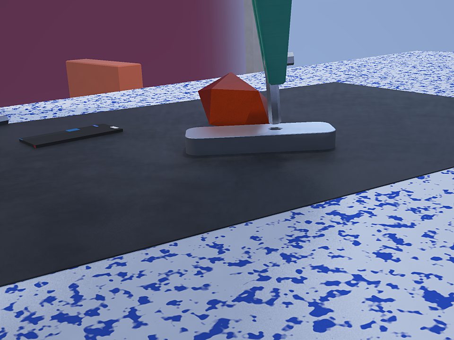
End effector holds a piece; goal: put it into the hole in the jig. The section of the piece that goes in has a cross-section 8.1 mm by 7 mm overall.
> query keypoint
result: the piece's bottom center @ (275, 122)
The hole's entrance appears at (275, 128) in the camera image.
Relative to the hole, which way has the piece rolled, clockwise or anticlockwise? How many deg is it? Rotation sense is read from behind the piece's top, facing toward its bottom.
Unclear from this view: probably between 26 degrees clockwise and 12 degrees anticlockwise. I'd look again from closer, or from another side.
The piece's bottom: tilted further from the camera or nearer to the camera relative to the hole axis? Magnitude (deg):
further, 5 degrees
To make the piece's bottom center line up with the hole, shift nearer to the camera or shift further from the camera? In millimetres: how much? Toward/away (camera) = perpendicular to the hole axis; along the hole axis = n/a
Can't tell exactly from this view: somewhere between 4 mm nearer and 9 mm further. A closer look or another angle would help.
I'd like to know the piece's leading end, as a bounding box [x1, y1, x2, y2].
[270, 121, 280, 124]
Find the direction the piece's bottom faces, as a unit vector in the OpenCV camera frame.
[0.10, 0.93, 0.36]
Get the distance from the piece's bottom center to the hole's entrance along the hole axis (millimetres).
4 mm
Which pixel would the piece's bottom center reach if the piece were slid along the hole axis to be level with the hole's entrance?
(275, 128)
